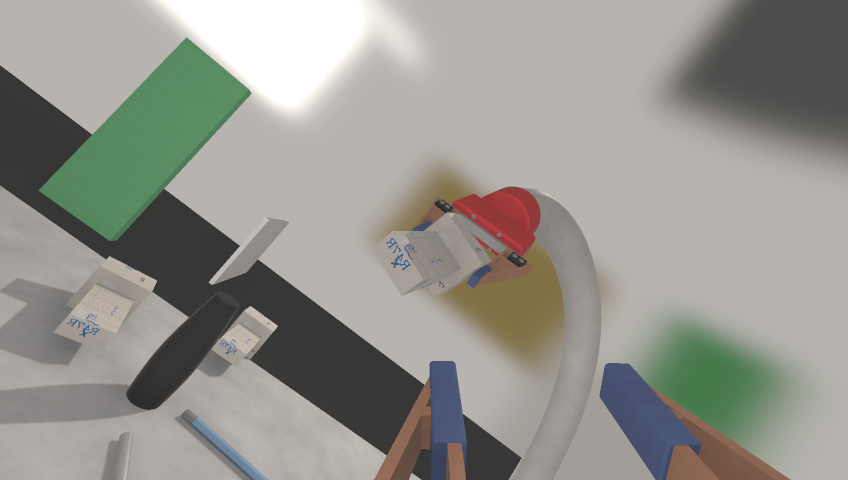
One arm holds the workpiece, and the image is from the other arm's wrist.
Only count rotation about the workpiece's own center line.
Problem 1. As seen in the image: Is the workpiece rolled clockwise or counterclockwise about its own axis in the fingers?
Clockwise

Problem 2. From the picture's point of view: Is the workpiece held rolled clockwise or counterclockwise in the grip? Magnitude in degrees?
Clockwise, 19 degrees
